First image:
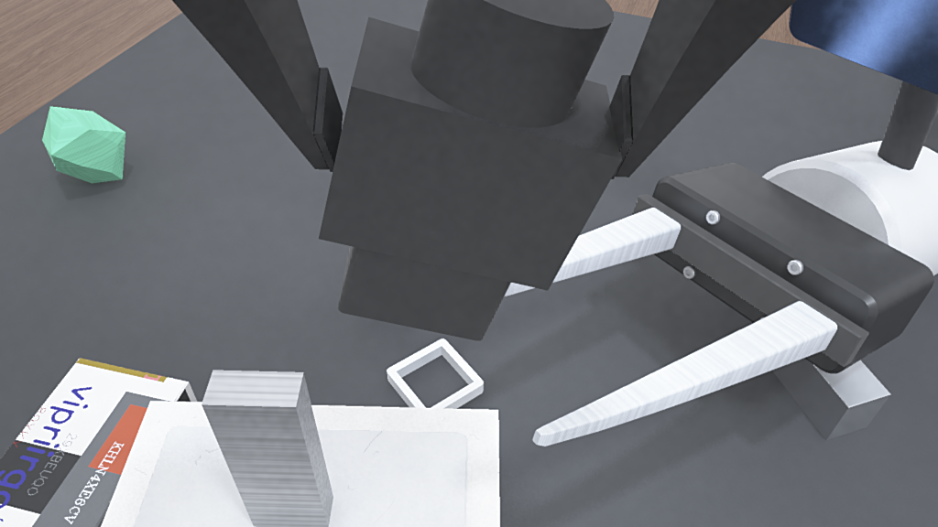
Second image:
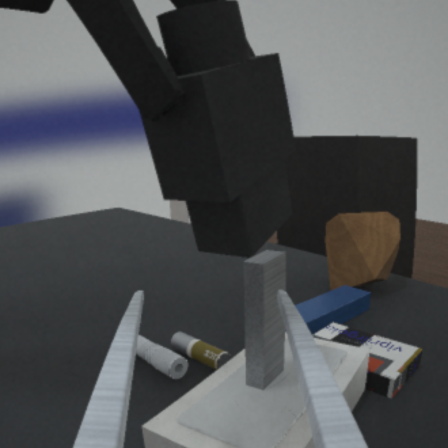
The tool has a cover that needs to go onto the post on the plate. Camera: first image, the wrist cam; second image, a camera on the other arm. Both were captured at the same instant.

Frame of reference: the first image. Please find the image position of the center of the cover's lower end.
(414, 292)
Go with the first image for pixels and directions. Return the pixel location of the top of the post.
(253, 388)
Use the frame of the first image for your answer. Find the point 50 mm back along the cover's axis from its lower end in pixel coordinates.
(476, 127)
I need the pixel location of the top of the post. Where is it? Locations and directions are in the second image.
(265, 256)
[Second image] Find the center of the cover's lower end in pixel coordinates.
(247, 231)
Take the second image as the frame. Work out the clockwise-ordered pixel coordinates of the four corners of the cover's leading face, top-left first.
(196, 251), (243, 209), (293, 212), (251, 258)
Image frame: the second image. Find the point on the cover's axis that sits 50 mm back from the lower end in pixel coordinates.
(218, 95)
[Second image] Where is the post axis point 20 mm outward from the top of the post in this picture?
(264, 214)
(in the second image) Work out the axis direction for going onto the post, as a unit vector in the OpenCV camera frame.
[0.06, 0.96, 0.26]
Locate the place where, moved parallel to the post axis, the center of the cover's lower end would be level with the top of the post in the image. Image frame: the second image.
(248, 286)
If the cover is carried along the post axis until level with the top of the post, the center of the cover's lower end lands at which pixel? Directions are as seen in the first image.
(417, 347)
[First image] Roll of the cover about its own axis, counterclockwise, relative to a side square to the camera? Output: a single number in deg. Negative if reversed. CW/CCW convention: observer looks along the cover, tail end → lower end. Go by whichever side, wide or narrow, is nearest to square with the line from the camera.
11
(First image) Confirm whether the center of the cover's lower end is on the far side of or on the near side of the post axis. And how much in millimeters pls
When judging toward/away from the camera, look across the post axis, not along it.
far side, 2.2 mm
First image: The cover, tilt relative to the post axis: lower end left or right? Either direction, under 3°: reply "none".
left
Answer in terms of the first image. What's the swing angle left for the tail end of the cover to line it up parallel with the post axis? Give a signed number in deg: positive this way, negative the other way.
15
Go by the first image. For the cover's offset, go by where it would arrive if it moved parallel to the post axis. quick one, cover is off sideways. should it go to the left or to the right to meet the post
to the left
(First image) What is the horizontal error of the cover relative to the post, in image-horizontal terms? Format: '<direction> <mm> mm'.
right 42.2 mm
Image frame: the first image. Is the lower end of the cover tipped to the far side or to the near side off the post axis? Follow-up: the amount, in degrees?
far side, 5°
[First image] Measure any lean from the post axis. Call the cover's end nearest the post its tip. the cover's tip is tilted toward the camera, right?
no
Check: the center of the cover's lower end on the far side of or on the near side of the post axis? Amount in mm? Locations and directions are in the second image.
near side, 41.7 mm
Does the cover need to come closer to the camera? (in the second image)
No.
